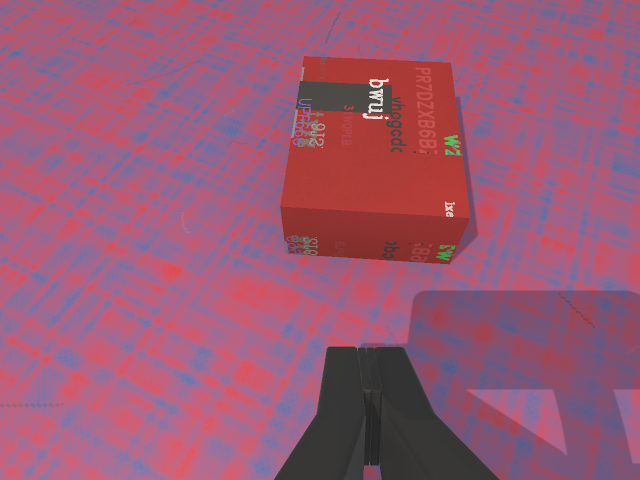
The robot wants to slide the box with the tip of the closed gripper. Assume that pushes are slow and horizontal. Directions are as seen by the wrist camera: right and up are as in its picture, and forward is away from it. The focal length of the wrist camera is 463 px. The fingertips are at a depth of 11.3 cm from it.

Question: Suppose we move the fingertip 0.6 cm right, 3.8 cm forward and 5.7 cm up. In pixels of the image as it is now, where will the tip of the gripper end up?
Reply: (371, 170)

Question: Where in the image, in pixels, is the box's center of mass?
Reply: (372, 153)

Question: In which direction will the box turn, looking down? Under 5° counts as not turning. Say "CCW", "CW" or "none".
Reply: none

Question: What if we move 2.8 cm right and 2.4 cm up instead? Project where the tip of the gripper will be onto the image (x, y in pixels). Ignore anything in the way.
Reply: (479, 282)

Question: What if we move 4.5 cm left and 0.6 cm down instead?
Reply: (180, 406)

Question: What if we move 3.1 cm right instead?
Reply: (490, 381)

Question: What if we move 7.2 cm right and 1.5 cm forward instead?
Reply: (620, 364)
